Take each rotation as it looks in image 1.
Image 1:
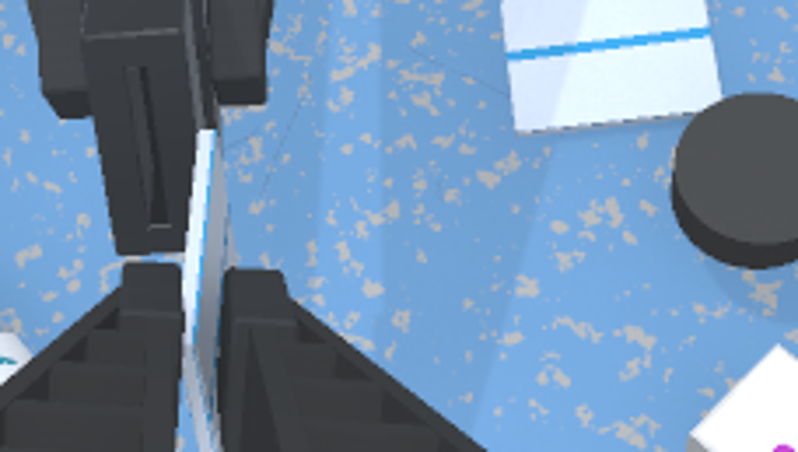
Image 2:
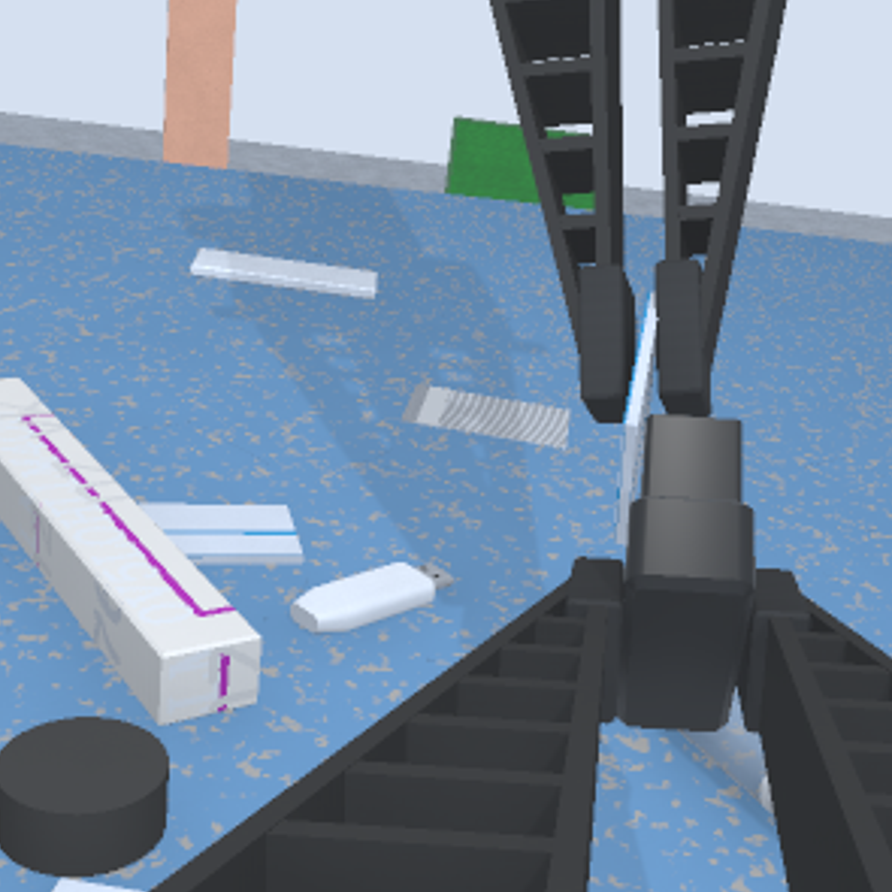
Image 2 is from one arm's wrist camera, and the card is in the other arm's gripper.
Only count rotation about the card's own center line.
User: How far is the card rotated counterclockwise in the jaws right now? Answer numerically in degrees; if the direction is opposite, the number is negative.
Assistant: 11
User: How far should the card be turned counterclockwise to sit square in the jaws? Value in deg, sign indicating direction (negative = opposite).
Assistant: -11
